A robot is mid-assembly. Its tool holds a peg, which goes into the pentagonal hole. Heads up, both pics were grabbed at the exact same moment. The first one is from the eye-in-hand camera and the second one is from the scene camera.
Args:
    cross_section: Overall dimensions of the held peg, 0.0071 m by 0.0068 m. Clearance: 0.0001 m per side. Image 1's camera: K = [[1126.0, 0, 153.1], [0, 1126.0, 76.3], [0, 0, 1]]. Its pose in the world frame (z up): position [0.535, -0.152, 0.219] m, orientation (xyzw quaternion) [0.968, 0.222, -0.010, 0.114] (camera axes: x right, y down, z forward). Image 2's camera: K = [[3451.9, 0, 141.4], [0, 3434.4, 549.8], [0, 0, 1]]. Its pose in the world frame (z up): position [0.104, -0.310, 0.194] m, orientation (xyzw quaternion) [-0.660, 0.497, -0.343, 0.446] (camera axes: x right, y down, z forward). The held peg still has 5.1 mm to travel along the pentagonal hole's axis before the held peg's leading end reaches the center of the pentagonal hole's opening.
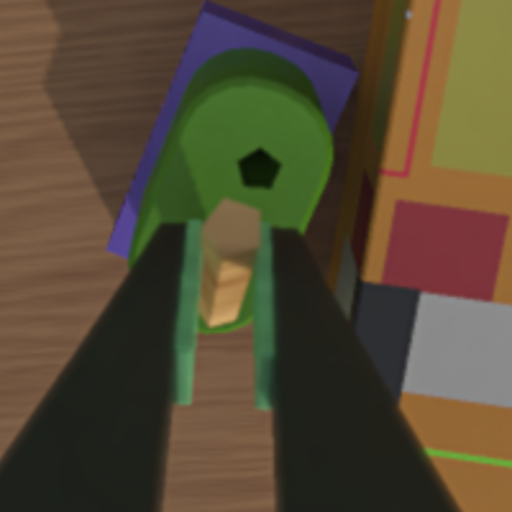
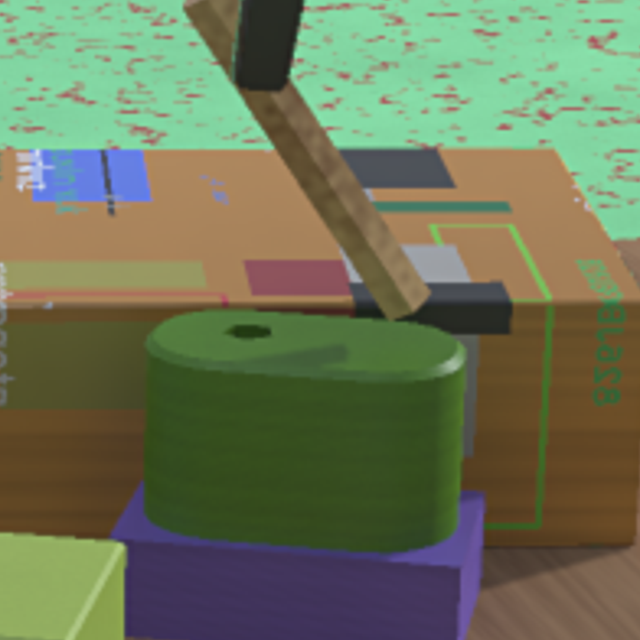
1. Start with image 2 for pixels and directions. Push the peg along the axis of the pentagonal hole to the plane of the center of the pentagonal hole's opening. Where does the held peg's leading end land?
(407, 339)

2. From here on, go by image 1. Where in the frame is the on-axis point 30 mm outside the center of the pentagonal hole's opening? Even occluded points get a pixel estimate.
(263, 234)

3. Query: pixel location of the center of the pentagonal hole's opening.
(258, 169)

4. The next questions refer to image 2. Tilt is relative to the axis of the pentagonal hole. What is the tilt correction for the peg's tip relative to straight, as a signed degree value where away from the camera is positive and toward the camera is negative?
-6°

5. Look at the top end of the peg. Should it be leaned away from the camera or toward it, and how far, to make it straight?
Away from the camera, 6 degrees

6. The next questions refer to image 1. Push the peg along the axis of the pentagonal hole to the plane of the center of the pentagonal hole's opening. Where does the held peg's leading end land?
(217, 292)

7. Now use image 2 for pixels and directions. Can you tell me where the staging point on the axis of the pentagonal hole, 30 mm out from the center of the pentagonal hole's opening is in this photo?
(253, 128)

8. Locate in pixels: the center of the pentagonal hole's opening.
(248, 331)

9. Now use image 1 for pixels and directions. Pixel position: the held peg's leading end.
(216, 305)

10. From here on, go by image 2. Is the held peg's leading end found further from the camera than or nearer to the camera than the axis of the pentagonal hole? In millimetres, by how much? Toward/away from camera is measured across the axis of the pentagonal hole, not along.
1 mm nearer

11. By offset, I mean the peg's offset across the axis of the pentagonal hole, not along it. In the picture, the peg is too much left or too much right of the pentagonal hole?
Too much right

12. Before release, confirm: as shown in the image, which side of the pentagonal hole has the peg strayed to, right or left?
Right

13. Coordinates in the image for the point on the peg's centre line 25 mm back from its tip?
(315, 164)

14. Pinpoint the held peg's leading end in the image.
(408, 305)

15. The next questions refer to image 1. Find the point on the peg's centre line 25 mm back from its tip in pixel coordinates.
(223, 275)

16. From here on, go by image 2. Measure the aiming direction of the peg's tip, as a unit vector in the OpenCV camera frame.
[0.54, 0.76, 0.36]

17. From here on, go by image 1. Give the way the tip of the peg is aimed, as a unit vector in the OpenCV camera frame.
[0.02, 0.36, 0.93]

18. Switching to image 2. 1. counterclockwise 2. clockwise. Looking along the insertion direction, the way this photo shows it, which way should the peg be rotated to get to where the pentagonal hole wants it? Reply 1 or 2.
2

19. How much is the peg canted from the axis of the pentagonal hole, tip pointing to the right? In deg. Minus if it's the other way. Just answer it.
+33

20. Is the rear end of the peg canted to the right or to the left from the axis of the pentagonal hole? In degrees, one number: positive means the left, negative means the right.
+33

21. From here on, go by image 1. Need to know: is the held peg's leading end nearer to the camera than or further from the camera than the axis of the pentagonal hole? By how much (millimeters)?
22 mm further

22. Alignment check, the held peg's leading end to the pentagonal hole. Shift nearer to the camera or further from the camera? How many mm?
22 mm nearer
